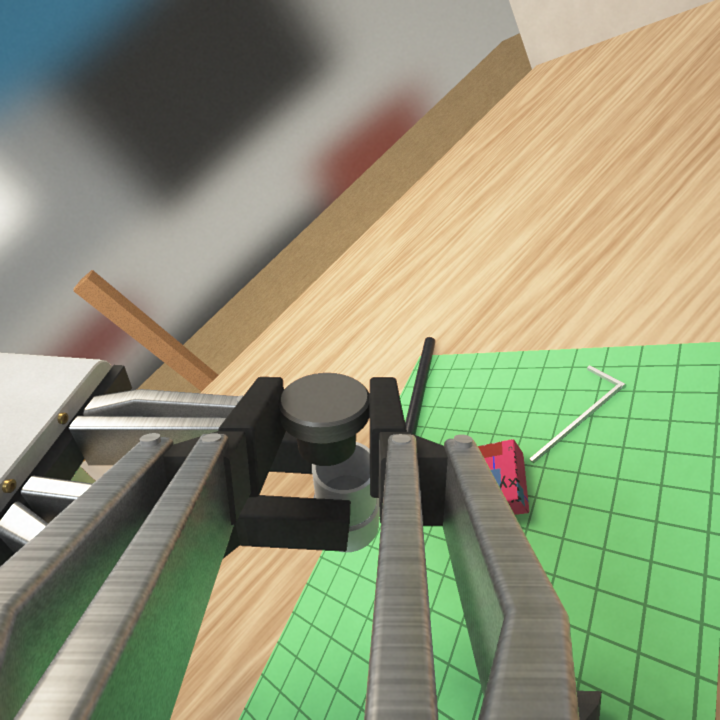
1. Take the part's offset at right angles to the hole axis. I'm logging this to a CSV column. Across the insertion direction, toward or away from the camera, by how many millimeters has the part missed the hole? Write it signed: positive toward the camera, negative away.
1
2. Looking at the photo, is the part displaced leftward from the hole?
Yes
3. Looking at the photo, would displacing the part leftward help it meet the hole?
No
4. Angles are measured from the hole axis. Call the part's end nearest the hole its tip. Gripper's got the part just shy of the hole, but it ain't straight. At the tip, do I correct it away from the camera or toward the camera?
Away
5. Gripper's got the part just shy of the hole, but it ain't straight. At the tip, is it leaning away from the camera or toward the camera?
Toward
